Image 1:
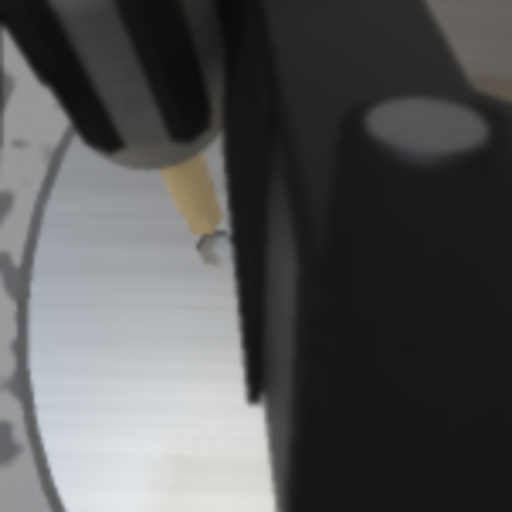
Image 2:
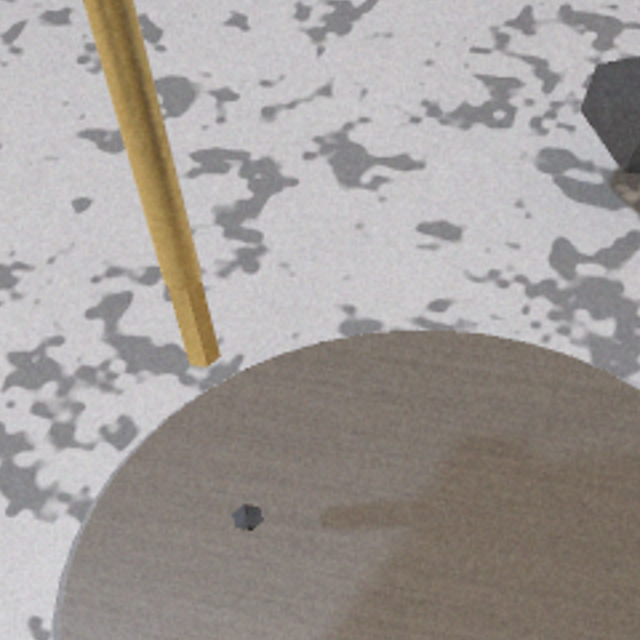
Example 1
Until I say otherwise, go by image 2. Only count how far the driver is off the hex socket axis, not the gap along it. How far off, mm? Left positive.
1.4 mm
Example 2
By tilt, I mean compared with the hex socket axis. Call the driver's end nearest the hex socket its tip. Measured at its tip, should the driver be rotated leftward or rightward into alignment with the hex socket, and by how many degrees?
Leftward, 3°
